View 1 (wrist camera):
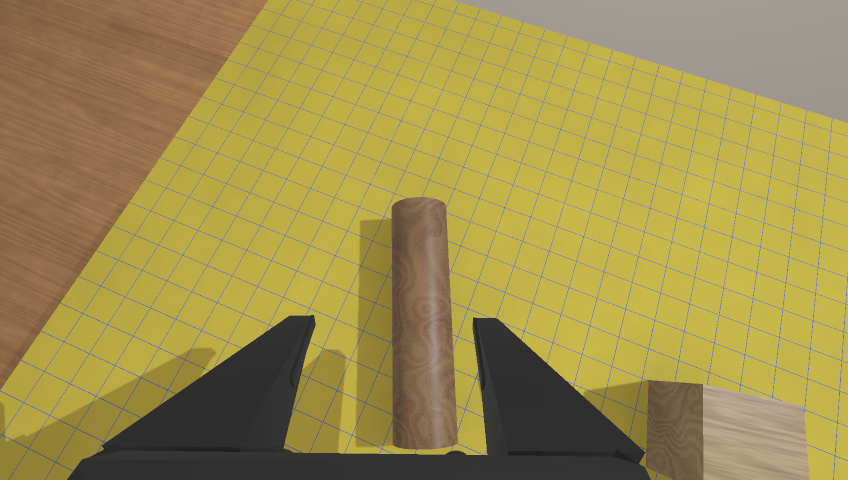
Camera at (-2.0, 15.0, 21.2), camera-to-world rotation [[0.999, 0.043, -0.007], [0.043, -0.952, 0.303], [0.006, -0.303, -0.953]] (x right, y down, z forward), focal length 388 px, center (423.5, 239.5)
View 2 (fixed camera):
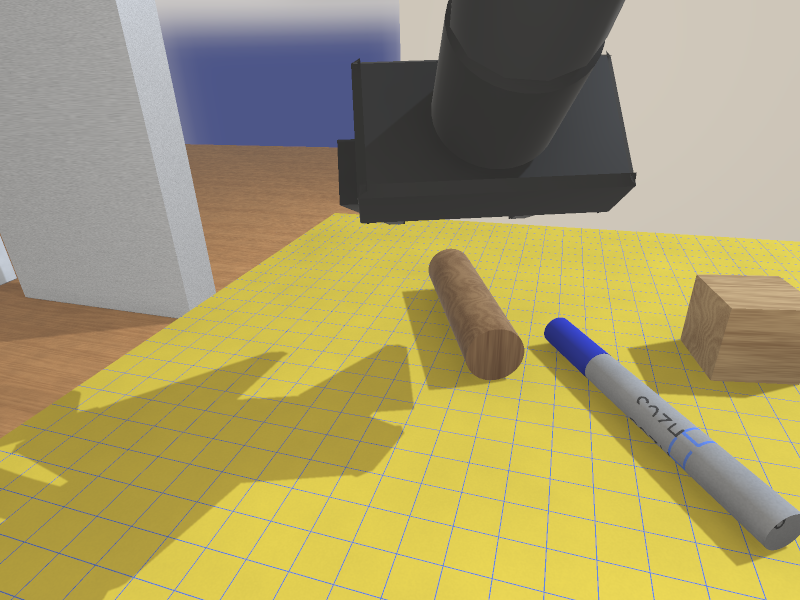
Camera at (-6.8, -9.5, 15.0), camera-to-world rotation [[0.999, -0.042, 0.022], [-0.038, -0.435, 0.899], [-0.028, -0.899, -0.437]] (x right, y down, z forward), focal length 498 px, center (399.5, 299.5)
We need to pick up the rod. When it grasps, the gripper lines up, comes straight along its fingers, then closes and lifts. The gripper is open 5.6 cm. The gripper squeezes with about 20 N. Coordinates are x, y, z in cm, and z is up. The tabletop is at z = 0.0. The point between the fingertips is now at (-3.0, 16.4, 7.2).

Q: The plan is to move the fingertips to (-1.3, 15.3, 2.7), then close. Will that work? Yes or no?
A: No

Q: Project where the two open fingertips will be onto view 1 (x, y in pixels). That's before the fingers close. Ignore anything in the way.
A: (375, 355) and (497, 357)

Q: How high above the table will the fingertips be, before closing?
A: 2.7 cm
